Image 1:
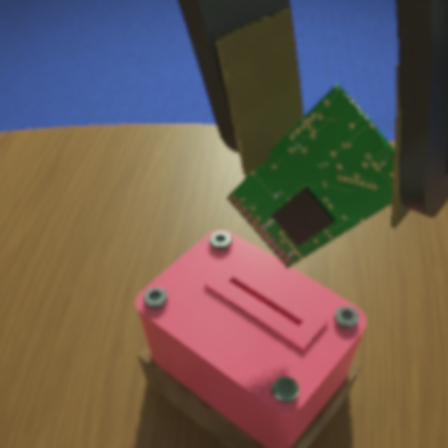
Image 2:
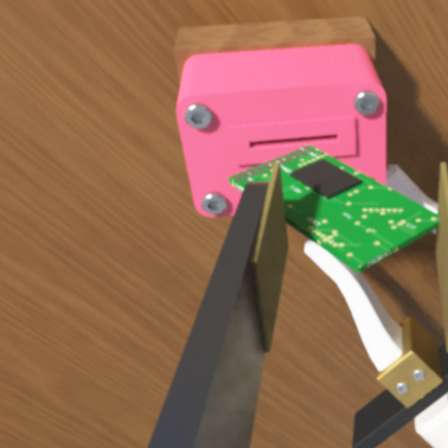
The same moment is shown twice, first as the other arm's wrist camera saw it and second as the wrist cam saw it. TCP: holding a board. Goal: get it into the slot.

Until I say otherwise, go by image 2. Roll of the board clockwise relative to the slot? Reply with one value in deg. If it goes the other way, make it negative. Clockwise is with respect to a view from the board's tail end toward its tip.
0
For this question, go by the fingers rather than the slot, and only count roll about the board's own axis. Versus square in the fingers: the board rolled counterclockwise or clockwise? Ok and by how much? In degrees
Counterclockwise, 2°
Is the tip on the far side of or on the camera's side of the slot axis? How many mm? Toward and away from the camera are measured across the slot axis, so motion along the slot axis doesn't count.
Camera's side, 4.8 mm
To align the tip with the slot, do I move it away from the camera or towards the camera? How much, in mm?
Away, 4.8 mm
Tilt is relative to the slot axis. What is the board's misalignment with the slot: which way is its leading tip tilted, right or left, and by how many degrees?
Left, 32 degrees
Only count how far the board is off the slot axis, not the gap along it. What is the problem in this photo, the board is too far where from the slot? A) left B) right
A
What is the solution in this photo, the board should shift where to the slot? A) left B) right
B
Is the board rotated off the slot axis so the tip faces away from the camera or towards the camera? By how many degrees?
Away, 3°
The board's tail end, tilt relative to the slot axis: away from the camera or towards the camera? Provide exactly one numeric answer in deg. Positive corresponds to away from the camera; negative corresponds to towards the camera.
-3
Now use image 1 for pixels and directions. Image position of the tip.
(258, 232)
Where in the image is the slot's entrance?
(265, 300)
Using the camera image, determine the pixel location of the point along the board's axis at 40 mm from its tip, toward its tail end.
(358, 150)
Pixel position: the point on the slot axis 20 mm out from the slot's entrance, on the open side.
(268, 249)
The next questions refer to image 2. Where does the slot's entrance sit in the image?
(294, 141)
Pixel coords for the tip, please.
(270, 162)
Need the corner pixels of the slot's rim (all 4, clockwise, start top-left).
(249, 142), (337, 134), (338, 140), (250, 148)
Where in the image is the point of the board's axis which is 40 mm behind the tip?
(382, 231)
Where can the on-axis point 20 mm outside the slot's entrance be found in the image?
(300, 181)
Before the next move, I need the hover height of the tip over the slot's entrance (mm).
17.8 mm
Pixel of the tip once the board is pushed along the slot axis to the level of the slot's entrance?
(268, 127)
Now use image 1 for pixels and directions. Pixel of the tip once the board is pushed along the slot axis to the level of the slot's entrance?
(256, 277)
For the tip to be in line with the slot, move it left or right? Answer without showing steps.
Right
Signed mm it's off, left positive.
2.6 mm
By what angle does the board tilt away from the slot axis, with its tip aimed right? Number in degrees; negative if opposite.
-27
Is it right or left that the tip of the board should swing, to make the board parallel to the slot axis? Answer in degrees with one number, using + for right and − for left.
+27
